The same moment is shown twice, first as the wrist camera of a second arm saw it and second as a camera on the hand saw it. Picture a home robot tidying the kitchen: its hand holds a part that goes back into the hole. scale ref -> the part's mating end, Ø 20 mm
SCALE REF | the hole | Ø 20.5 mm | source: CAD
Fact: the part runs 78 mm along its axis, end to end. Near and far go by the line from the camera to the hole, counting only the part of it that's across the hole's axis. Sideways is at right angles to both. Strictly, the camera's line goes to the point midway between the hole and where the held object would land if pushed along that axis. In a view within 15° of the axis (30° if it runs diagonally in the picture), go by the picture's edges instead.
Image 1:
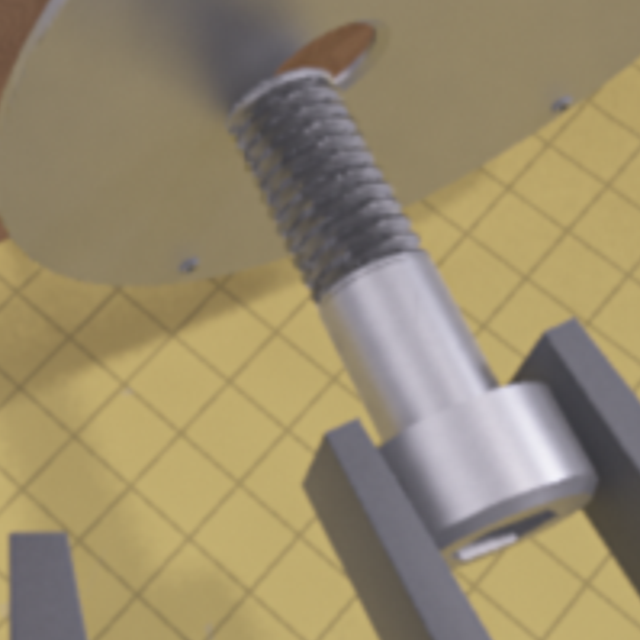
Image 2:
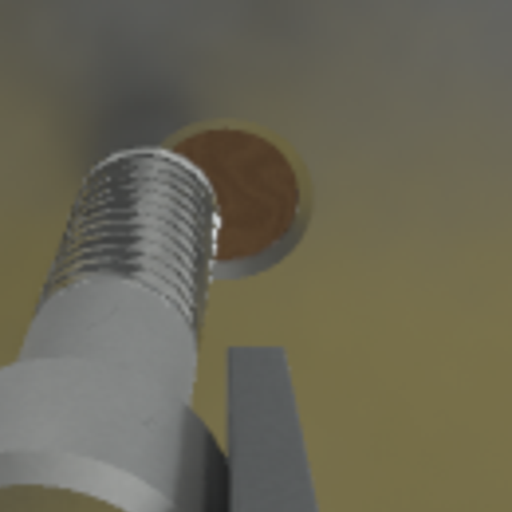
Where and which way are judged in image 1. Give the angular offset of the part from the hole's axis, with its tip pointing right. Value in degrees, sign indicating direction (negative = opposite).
5
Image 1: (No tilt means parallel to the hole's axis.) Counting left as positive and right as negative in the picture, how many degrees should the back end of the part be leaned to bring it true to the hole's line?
-5°
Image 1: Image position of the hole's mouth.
(326, 68)
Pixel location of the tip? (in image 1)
(278, 102)
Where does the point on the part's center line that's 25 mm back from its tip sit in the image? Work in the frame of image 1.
(343, 227)
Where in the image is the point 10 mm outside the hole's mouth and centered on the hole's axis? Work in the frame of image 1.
(357, 114)
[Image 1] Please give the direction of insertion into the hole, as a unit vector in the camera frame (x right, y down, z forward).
[-0.41, -0.80, 0.44]
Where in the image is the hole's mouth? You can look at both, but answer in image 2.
(224, 200)
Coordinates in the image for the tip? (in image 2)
(148, 209)
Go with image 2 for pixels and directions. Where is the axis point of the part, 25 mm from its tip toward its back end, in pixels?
(124, 303)
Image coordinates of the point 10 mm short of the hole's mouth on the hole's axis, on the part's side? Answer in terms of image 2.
(226, 234)
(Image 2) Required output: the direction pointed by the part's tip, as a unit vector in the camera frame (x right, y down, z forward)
[0.08, -0.34, 0.94]
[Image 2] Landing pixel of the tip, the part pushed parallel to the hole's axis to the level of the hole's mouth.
(148, 202)
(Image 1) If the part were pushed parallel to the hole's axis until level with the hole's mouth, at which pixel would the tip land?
(272, 92)
